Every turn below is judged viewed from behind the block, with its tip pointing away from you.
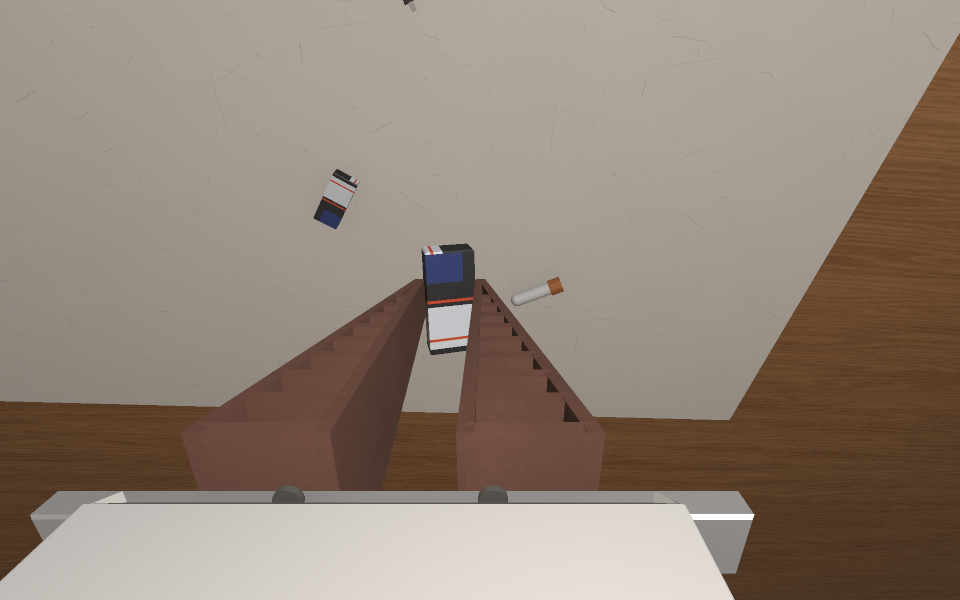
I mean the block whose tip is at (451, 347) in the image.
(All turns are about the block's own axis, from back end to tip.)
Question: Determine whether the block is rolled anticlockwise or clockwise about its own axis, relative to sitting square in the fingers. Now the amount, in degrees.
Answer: anticlockwise, 15 degrees
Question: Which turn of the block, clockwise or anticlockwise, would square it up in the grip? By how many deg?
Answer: clockwise, 15 degrees
